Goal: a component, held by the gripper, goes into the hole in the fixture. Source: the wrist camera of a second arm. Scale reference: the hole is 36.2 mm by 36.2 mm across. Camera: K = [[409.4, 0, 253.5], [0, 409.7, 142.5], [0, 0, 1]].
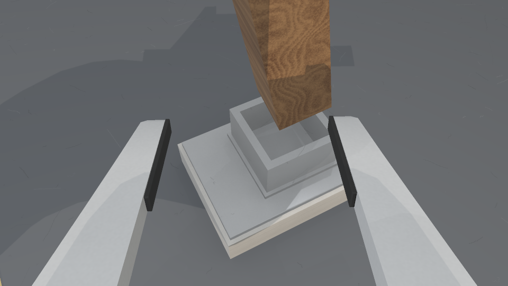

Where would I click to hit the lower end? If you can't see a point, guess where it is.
(293,98)

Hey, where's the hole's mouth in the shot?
(284,122)

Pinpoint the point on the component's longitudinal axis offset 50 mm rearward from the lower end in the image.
(282,30)

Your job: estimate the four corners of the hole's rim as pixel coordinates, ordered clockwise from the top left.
(239,111), (295,89), (330,134), (271,160)

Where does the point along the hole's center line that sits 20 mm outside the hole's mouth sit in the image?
(286,98)

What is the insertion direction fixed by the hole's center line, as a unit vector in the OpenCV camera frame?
[0.00, 0.57, 0.82]

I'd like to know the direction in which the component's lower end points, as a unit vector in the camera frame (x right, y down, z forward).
[0.18, 0.48, 0.86]

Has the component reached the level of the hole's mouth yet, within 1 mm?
no

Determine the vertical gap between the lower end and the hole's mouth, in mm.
13.1 mm

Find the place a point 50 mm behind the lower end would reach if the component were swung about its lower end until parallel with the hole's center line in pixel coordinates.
(302,20)

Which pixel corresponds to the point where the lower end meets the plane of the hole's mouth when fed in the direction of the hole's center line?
(291,114)

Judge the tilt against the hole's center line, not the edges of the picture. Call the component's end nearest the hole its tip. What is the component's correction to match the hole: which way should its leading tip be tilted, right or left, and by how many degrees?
Left, 9 degrees

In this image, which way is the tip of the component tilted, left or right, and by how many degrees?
Right, 9 degrees

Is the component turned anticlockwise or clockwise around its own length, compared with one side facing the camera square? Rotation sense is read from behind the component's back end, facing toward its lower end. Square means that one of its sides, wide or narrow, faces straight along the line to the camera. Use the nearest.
anticlockwise

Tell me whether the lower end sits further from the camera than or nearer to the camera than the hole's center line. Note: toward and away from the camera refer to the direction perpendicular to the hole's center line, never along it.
further

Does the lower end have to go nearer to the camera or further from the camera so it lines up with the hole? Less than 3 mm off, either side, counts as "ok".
nearer

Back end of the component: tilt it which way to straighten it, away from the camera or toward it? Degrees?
Away from the camera, 7°

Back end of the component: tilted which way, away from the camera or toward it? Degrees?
Toward the camera, 7°

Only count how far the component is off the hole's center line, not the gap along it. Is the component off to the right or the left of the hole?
It's off to the right.

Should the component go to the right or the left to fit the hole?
It should go to the left.

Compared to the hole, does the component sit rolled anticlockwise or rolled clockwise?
clockwise

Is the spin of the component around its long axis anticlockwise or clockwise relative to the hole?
clockwise

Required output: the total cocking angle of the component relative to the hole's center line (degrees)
11°
